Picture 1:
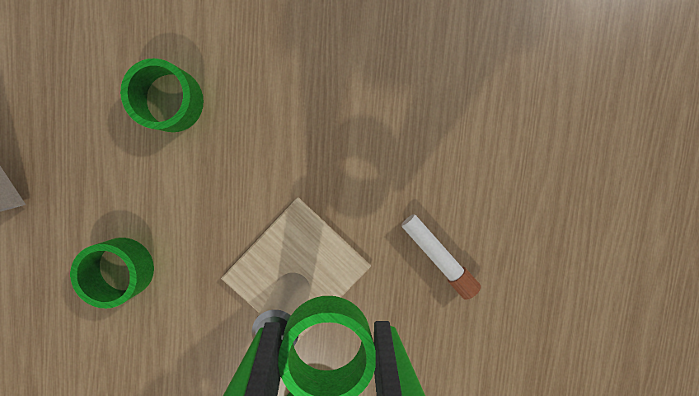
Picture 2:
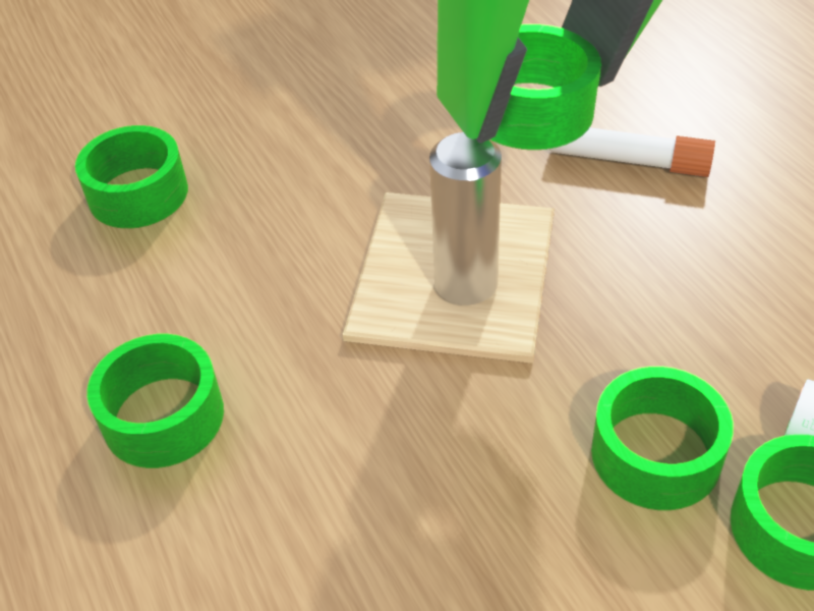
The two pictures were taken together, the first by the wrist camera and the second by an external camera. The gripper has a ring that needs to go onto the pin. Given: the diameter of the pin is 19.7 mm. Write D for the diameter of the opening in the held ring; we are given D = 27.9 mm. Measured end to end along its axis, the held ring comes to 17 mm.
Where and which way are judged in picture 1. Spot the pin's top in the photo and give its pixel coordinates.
(274, 334)
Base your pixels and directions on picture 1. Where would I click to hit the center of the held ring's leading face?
(327, 337)
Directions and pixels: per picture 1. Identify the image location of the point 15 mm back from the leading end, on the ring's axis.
(327, 357)
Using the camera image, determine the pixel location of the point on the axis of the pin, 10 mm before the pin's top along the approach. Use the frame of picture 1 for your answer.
(269, 347)
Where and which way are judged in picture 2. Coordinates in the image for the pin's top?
(465, 150)
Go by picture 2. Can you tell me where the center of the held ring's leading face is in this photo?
(530, 112)
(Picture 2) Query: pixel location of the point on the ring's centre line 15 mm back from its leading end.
(534, 65)
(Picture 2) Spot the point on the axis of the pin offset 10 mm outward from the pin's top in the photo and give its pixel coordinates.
(465, 121)
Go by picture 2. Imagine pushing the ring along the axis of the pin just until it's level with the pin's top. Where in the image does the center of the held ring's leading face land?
(529, 120)
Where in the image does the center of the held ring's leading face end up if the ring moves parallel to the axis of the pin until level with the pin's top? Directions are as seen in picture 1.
(327, 334)
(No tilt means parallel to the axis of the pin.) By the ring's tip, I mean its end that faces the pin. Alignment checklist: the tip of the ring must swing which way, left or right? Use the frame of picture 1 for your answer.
right
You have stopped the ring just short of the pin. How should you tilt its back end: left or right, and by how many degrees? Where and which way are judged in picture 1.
Left, 2°
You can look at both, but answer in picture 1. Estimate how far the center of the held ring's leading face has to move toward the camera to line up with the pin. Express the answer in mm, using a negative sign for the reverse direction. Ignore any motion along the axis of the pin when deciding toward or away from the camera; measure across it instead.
-5.7
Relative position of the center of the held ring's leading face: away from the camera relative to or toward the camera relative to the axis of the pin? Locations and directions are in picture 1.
Toward
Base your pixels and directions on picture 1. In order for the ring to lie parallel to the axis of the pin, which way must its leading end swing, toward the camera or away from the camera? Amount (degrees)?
Toward, 1°
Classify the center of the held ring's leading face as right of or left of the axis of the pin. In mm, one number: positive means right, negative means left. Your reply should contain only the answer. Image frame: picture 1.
21.3
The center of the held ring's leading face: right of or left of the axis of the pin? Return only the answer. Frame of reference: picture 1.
Right
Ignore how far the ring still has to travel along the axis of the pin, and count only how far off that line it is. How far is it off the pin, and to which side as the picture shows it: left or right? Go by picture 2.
17.5 mm to the right
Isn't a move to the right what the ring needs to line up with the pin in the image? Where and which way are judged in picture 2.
No
